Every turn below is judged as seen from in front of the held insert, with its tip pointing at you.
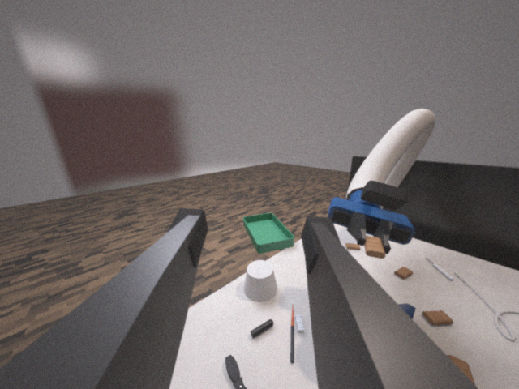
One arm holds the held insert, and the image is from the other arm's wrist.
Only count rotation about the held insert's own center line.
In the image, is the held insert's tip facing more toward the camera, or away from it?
Toward
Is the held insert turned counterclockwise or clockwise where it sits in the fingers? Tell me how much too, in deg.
11 degrees counterclockwise
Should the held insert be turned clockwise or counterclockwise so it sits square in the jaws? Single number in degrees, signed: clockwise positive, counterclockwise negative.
11
